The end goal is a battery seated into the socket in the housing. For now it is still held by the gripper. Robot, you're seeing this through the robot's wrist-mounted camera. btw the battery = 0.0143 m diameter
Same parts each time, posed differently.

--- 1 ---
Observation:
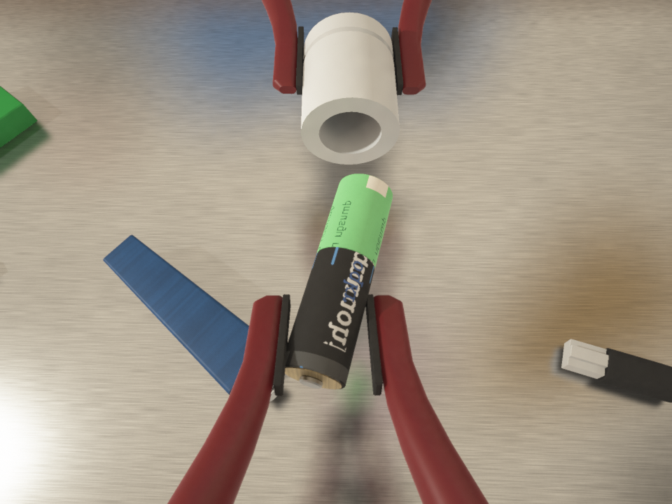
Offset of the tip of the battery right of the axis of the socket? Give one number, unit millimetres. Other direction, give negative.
3.7
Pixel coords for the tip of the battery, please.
[366, 190]
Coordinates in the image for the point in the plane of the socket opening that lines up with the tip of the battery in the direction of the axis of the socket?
[363, 138]

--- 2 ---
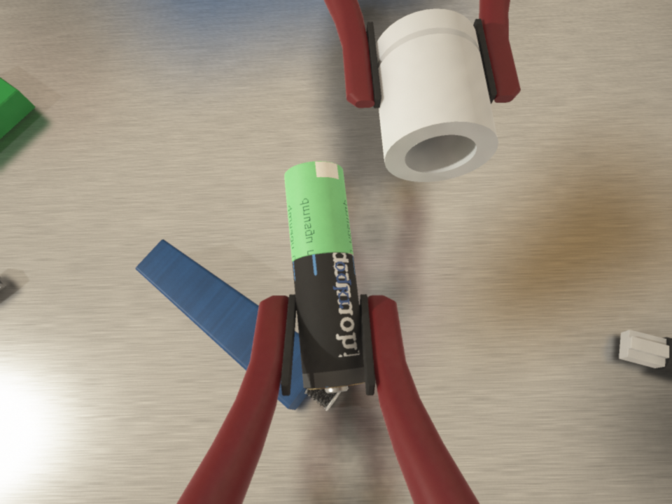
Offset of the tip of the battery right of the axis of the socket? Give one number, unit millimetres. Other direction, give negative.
-30.7
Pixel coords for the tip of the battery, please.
[313, 172]
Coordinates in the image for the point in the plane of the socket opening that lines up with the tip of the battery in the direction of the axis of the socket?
[313, 166]

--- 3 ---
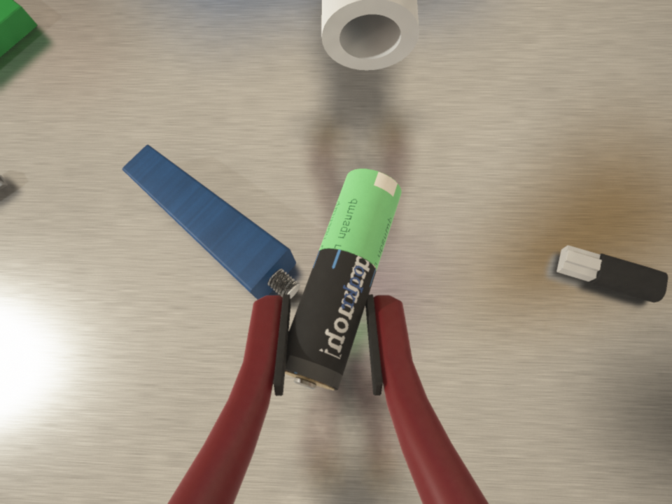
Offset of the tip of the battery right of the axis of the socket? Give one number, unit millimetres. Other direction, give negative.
-0.1
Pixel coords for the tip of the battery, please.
[374, 184]
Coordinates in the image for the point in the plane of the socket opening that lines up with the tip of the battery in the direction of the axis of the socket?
[369, 38]
